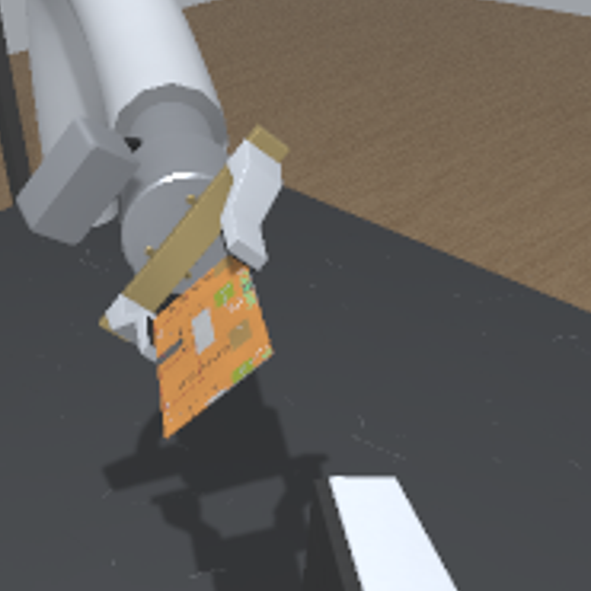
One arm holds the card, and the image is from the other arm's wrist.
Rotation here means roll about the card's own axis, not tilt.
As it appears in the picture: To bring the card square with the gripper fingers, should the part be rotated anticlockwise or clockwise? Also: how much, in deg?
9° anticlockwise
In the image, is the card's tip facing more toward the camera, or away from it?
toward
